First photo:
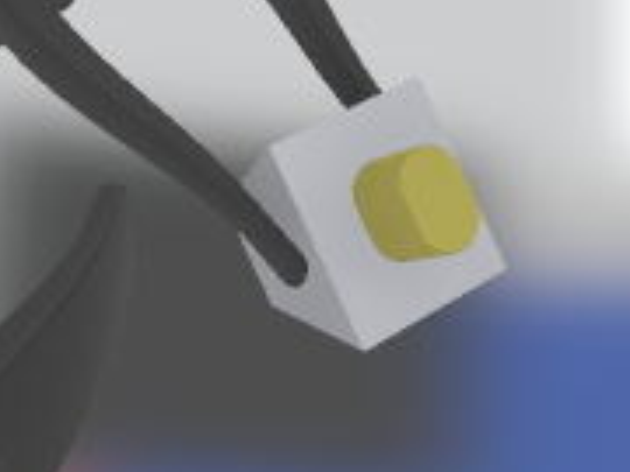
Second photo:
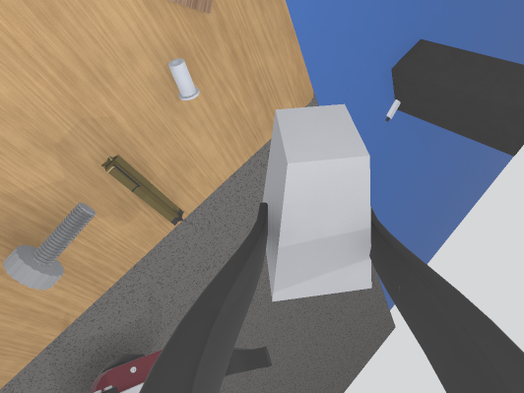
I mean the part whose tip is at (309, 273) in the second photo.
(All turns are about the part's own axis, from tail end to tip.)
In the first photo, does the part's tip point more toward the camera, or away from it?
toward
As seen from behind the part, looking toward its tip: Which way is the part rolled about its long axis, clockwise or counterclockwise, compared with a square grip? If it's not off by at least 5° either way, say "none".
counterclockwise
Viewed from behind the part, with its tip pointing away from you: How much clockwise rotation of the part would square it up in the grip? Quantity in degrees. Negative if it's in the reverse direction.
8
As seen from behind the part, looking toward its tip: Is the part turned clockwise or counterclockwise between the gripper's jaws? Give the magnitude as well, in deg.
8° counterclockwise
